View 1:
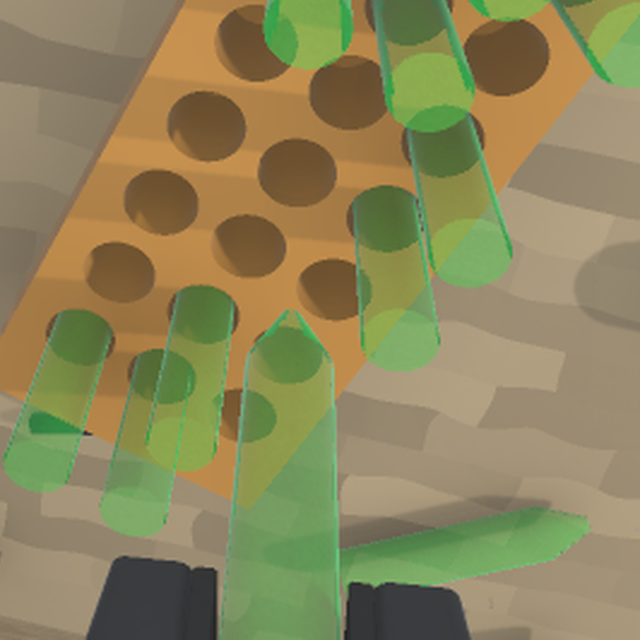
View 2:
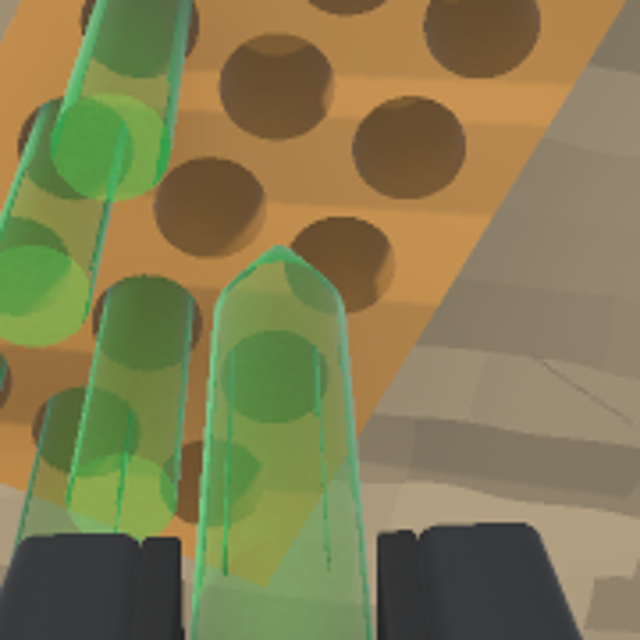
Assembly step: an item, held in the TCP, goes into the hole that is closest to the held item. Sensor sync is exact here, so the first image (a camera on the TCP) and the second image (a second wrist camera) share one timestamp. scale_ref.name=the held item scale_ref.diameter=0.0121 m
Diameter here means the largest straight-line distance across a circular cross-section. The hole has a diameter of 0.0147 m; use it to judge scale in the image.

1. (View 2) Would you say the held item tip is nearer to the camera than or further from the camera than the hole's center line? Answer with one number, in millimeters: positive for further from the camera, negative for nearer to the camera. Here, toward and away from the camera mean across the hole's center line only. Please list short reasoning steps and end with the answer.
View 2: leading end at (279, 259), hole at (277, 87)
View 1: leading end at (291, 317), hole at (297, 173)
Let g be the gap along the axis, d the offset away from view 2's camera, and s the offset to the right in view 2
s ≈ 0.0 mm
In view 2 it looks 16.8 mm out along the axis: 0.4 g + 0.92 d = 16.8
In view 1 it looks 21.0 mm out along the axis: 0.5 g - 0.87 d = 21.0
Solving: g = 42.0 mm, d = 0.0 mm
Answer: 0.0

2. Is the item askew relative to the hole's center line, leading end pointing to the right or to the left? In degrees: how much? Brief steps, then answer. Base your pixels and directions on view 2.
Leading end at (279, 259)
30 mm back along its center line: (280, 456)
If it were straight, that would be at (282, 457)
The difference has a component of 1.5 px to the left
At about 12.75 px/mm, that's 1.5 / 12.75 = 0.1 mm
Its tail end leans asin(0.1 / 30) = 0° that way
Answer: 0°
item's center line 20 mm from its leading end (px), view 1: (287, 418)
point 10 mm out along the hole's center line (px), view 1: (295, 202)
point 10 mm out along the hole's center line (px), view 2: (277, 121)
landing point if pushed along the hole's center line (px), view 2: (277, 86)
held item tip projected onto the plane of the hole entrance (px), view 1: (297, 173)

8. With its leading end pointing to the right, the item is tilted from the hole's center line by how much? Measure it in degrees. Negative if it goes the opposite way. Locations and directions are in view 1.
0
